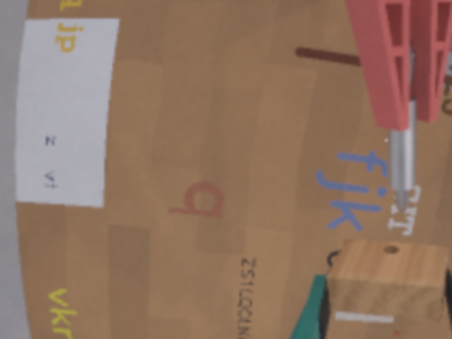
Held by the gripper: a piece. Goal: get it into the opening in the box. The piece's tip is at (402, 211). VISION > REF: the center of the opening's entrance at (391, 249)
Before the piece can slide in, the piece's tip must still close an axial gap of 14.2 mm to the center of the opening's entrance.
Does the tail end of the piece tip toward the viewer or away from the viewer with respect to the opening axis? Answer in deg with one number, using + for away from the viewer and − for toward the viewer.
0
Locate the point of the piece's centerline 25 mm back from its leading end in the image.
(401, 142)
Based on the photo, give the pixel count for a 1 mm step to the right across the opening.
2.8
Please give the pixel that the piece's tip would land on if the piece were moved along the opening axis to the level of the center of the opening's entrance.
(402, 247)
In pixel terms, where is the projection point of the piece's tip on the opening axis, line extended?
(390, 214)
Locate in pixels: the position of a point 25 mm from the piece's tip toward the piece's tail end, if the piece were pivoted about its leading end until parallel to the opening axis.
(401, 142)
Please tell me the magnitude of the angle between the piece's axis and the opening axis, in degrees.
0 deg
